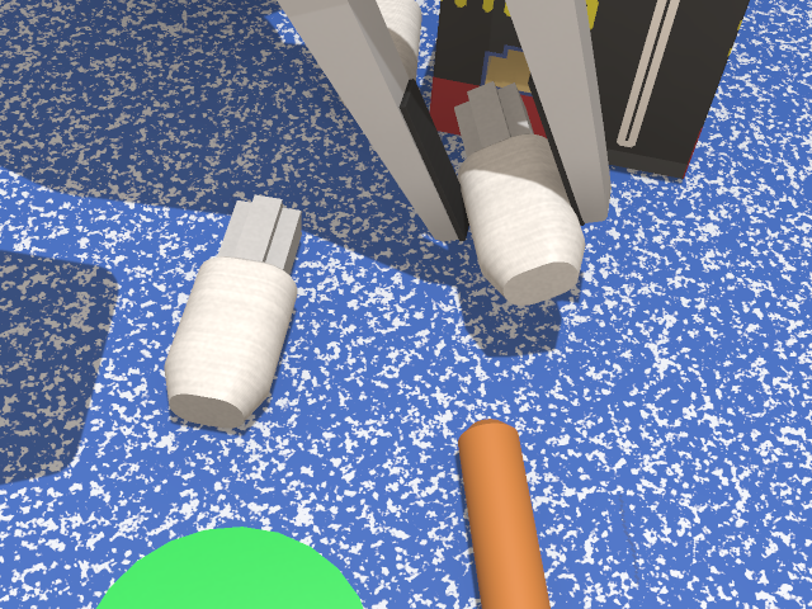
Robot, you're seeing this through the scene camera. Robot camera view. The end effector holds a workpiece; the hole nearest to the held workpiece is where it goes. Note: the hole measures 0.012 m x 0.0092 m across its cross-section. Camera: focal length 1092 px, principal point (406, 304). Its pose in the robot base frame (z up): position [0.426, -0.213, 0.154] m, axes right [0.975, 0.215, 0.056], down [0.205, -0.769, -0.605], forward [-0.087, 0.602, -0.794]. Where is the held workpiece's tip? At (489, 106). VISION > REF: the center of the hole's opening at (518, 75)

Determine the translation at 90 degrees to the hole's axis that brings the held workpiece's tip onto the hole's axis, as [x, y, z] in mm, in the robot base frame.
[3.7, 0.0, -1.2]
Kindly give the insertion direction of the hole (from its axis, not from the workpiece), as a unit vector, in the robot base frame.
[0.00, 1.00, 0.00]
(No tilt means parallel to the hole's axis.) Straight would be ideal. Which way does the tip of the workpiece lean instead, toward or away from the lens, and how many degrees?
Away from the lens, 3.0°
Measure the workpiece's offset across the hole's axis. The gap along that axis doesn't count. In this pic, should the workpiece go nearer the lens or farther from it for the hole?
Farther
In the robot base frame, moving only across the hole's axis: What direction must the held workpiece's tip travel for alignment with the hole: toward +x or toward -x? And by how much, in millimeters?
3.7 mm +x
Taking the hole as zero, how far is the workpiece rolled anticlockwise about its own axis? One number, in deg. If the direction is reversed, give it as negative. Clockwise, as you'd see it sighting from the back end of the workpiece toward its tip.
25.5
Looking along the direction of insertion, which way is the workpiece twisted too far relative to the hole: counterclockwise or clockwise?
counterclockwise
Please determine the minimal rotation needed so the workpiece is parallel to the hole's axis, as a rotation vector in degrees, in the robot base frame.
[2, 0, -21]
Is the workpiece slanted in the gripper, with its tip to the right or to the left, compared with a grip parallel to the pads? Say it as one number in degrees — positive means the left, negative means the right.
17.7
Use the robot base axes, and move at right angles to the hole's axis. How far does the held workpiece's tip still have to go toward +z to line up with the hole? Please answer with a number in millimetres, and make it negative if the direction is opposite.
-1.2
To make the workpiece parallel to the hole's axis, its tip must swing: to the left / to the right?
right
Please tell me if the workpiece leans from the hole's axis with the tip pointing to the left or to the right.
left
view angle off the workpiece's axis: 43.0 degrees
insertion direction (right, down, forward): [0.22, -0.77, 0.60]
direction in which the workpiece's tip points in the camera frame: [-0.14, -0.77, 0.62]
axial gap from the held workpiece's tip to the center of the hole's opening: 11.1 mm
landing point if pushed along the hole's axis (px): (499, 67)
